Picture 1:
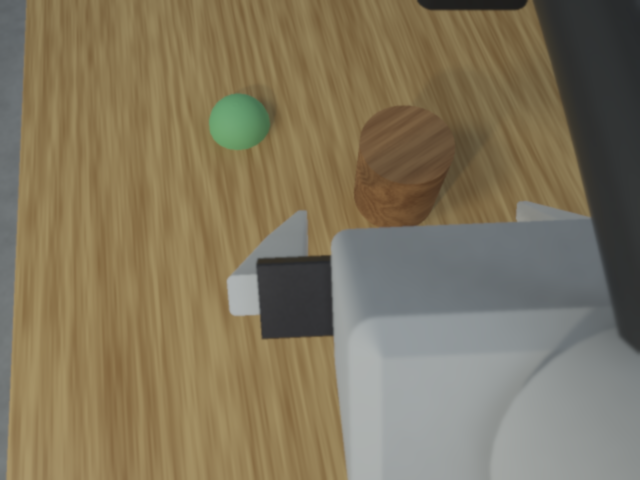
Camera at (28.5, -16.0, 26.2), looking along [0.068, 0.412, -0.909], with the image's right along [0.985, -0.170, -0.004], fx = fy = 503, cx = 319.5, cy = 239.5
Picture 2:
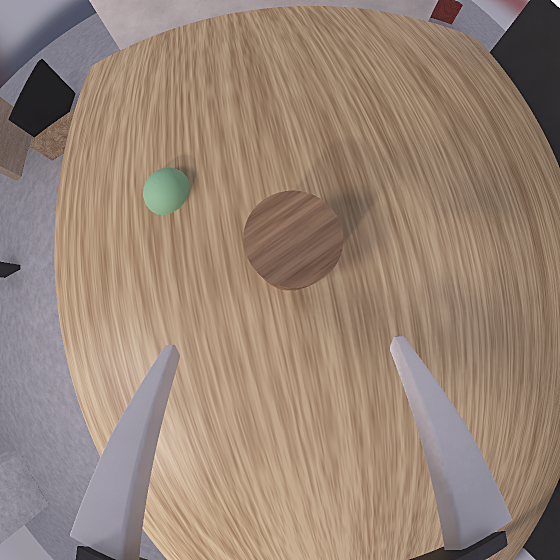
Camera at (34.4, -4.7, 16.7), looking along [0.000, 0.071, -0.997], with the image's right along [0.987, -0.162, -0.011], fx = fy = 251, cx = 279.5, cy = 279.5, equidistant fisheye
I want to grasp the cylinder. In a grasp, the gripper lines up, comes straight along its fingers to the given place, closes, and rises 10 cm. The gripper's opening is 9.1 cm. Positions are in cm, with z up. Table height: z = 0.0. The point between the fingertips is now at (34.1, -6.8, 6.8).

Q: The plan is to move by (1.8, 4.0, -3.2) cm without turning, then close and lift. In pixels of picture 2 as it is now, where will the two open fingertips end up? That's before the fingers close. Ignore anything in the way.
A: (220, 260) and (385, 255)

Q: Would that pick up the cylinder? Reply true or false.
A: true

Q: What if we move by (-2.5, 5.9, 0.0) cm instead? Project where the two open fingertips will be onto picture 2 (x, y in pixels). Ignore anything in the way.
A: (118, 228) and (311, 212)

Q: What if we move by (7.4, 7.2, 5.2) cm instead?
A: (344, 74) and (540, 136)

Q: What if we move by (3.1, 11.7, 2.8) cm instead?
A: (206, 67) and (407, 73)

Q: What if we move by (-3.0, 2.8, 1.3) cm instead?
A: (96, 293) and (317, 286)

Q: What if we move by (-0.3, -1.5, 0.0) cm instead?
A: (177, 384) and (387, 377)

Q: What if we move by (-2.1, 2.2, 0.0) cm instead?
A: (130, 305) and (338, 299)

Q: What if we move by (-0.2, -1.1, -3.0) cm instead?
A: (200, 358) and (368, 352)
